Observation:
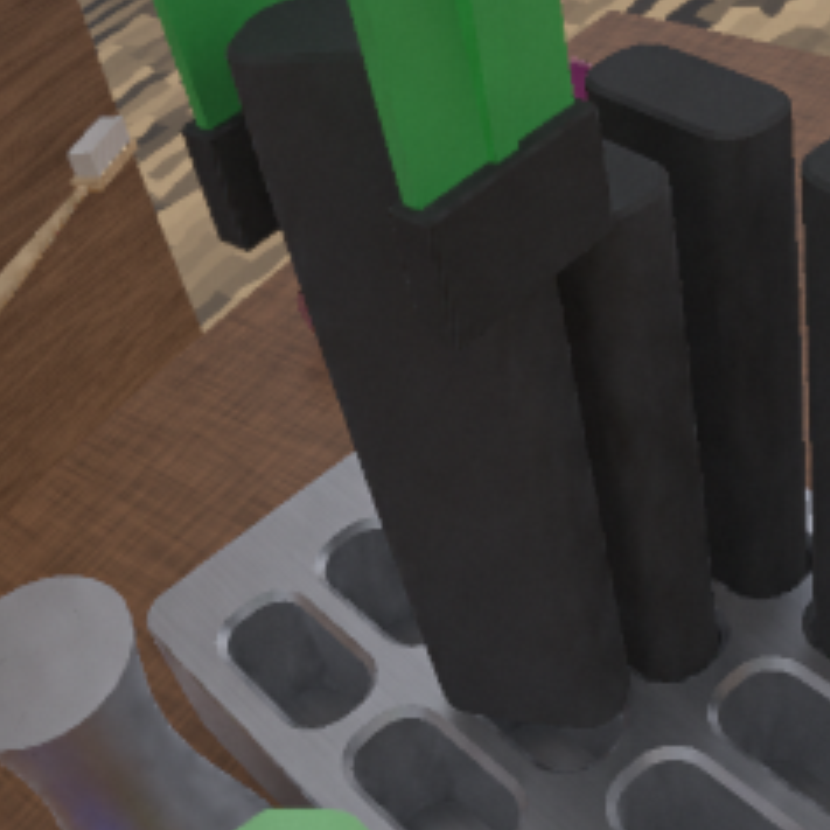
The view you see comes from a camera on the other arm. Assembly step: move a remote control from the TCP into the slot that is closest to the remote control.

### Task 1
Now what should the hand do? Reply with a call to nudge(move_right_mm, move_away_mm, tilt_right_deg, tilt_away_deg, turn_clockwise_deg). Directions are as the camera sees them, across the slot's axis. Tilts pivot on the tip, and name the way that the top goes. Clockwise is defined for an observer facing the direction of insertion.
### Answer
nudge(-0.3, -0.2, 0, 0, 32)
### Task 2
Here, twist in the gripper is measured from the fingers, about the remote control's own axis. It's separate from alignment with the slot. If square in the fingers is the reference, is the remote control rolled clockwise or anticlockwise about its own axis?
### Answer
anticlockwise
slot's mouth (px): (536, 694)
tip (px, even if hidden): (536, 685)
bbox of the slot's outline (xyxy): [454, 628, 622, 766]
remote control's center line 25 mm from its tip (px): (508, 585)
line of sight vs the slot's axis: 37°
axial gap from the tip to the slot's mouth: 2.2 mm
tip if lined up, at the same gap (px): (534, 686)
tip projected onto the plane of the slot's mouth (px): (538, 693)
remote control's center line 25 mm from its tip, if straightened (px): (508, 585)
